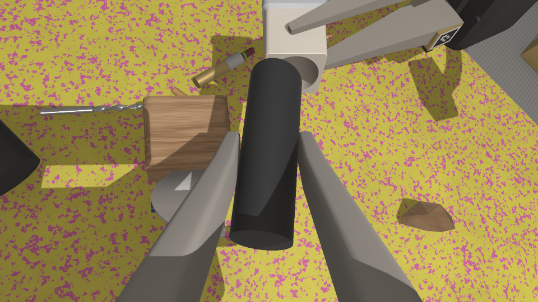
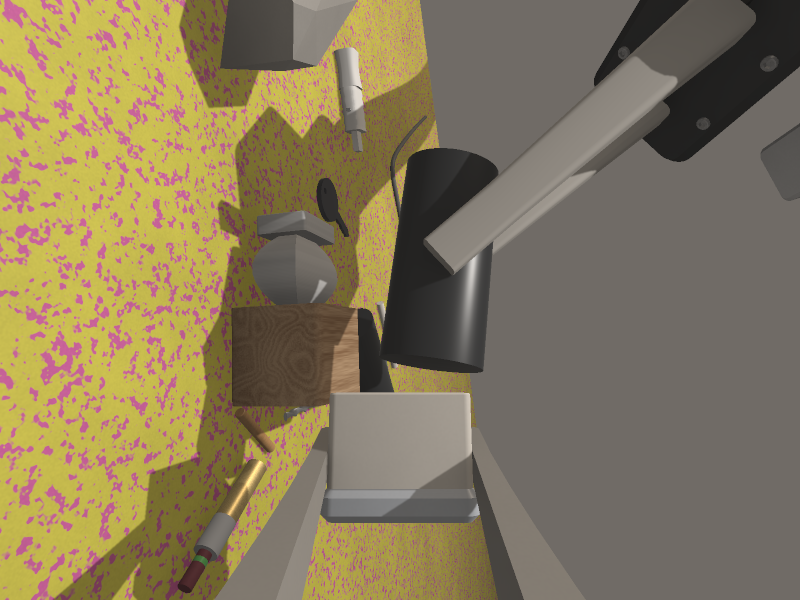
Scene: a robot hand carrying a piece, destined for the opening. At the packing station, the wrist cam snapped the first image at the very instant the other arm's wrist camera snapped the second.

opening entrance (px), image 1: (293, 75)
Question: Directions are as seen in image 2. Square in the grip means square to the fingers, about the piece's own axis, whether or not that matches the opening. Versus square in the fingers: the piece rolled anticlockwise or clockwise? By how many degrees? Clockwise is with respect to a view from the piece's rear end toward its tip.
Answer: 6.3 degrees anticlockwise
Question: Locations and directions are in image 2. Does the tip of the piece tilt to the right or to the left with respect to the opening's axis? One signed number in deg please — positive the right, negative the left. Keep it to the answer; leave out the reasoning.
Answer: -7.3
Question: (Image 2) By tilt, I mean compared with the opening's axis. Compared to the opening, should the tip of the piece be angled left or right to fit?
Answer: Right.
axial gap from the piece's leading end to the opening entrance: 9.3 mm
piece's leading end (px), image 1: (276, 82)
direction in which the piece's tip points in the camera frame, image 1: [0.08, -0.90, 0.43]
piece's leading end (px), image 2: (431, 364)
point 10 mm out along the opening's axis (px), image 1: (294, 94)
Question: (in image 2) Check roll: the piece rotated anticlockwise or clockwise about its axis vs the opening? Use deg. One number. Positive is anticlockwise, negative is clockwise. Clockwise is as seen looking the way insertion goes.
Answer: 6.6
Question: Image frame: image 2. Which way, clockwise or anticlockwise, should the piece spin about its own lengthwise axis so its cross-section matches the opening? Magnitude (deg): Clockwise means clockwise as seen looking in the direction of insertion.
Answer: 6.6 degrees clockwise
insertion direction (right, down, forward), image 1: [0.00, -0.95, 0.31]
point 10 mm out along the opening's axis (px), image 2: (400, 359)
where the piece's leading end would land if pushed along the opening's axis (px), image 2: (431, 393)
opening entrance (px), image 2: (400, 393)
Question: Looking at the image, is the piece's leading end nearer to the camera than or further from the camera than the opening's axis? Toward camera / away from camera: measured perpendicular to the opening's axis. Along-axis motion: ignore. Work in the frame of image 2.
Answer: further
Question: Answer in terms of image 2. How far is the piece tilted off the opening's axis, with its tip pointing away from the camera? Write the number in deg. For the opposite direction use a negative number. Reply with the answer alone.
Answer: -5.1
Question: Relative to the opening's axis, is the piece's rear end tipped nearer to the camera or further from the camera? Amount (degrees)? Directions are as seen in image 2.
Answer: 5.1 degrees further
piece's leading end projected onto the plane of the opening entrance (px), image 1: (276, 64)
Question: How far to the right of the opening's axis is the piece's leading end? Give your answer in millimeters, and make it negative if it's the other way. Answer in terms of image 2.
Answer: 9.6
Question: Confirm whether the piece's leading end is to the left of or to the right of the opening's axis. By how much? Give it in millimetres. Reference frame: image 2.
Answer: 9.6 mm right
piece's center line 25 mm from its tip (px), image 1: (271, 130)
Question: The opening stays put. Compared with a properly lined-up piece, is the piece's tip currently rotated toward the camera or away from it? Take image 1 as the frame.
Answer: The tip is rotated 7.7° away from the camera.
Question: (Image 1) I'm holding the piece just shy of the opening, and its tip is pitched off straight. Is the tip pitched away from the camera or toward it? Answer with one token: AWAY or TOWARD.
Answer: AWAY
